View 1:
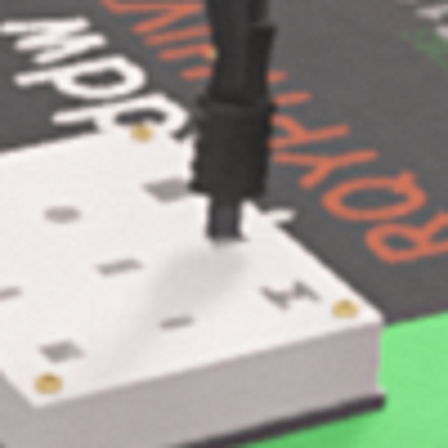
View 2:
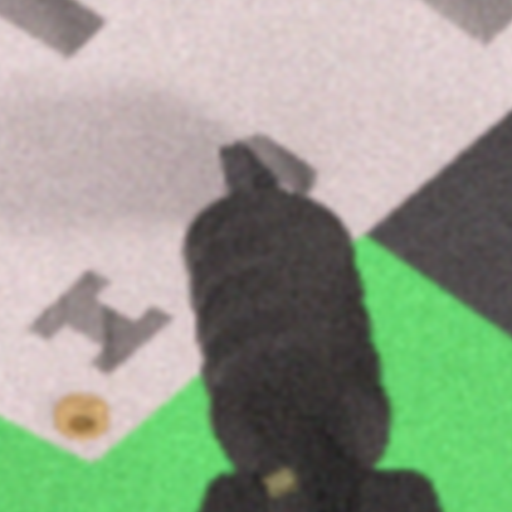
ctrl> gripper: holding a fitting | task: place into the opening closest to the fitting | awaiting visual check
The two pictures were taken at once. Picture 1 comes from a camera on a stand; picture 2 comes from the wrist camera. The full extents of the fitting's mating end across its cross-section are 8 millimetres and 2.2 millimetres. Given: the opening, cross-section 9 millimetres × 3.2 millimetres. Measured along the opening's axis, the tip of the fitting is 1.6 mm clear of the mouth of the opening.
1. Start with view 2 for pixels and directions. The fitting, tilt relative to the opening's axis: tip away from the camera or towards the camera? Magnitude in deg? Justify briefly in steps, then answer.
If it were straight, the fitting would be seen about 40° from end-on
It's seen about 43° from end-on
Its back end leans 43 - 40 = 3° away from the camera, so its tip points towards the camera
=> 3° towards
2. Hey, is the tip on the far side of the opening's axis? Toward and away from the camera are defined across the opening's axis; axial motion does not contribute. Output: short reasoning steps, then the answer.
View 2: tip at (252, 167), opening at (277, 162)
View 1: tip at (221, 237), opening at (229, 240)
Let g be the gap along the axis, d the offset away from view 2's camera, and s the offset to the right in view 2
s ≈ -2.3 mm
In view 2 it looks 0.2 mm out along the axis: 0.65 g + 0.76 d + 0.01 s = 0.2
In view 1 it looks 0.6 mm out along the axis: 0.88 g - 0.13 d + 0.45 s = 0.6
Solving: g = 1.7 mm, d = -1.2 mm
=> No
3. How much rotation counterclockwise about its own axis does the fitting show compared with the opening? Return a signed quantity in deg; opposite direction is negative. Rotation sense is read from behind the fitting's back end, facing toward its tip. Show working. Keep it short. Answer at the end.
Across its tip, its midline runs from (241, 172) to (262, 161)
Matched to the opening, that would run from (244, 174) to (260, 159)
So it's rolled about 17° clockwise
=> -17
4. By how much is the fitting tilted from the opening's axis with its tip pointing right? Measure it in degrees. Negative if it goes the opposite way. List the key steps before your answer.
Tip at (252, 167)
30 mm back along its center line: (302, 424)
If it were straight, that would be at (265, 414)
The difference has a component of 36.7 px right
At about 12.71 px/mm, that's 36.7 / 12.71 = 2.9 mm
Its back end leans asin(2.9 / 30) = 6° that way, so its tip points left
=> -6
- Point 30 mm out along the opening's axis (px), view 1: (233, 108)
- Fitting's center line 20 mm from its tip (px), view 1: (231, 147)
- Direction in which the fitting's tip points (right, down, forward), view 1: [-0.09, 0.85, 0.52]
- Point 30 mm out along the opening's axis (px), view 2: (293, 407)
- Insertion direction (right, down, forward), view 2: [-0.05, -0.75, 0.66]
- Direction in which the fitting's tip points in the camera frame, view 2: [-0.15, -0.78, 0.61]
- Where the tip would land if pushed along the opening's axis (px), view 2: (251, 155)
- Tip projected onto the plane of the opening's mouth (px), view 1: (220, 245)
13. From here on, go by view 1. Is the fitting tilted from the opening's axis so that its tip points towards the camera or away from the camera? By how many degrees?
4° towards
